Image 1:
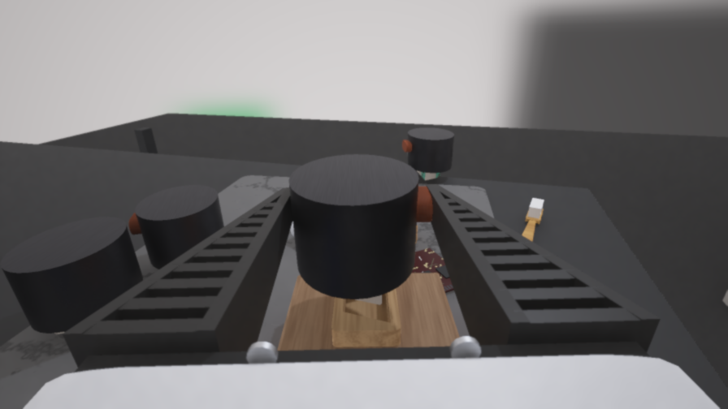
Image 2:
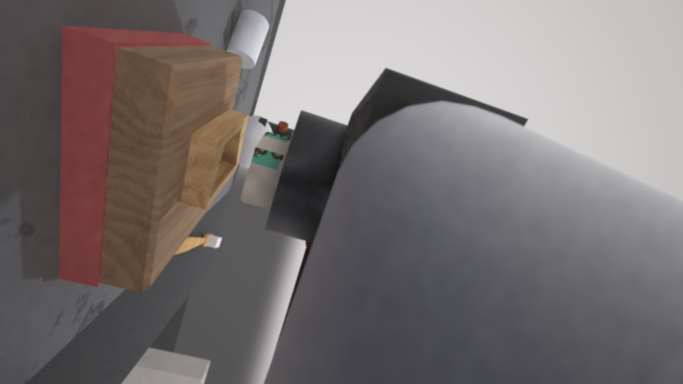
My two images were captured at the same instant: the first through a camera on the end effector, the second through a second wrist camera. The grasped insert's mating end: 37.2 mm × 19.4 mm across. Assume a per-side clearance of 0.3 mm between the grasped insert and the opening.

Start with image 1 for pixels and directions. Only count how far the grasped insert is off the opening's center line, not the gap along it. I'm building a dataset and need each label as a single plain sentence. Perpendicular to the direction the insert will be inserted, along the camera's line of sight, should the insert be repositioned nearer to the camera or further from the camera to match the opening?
It should be repositioned further from the camera.
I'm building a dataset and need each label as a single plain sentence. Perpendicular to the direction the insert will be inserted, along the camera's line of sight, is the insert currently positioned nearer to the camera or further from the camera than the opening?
It is positioned nearer to the camera.
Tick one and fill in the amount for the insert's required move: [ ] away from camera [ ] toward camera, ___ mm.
Away from camera, 3.7 mm
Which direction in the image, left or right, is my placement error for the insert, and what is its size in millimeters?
Left, 3.9 mm
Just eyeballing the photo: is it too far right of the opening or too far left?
It's too far left.
